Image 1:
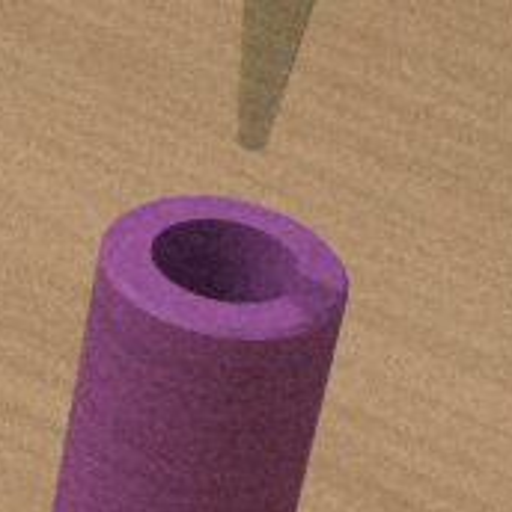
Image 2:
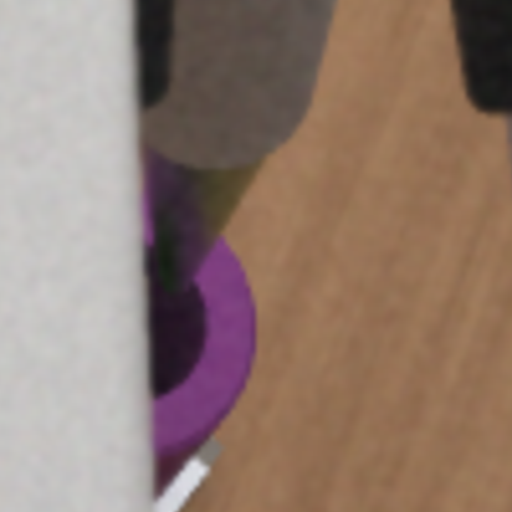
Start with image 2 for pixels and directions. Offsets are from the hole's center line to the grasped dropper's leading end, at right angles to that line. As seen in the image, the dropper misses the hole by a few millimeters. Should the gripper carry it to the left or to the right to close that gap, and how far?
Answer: To the left, 0.9 mm
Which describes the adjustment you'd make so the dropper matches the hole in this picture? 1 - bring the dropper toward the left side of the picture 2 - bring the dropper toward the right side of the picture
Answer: 1
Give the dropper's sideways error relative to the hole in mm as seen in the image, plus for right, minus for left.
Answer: +0.9 mm
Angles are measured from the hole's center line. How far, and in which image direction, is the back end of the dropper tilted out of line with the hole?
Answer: 9° to the left
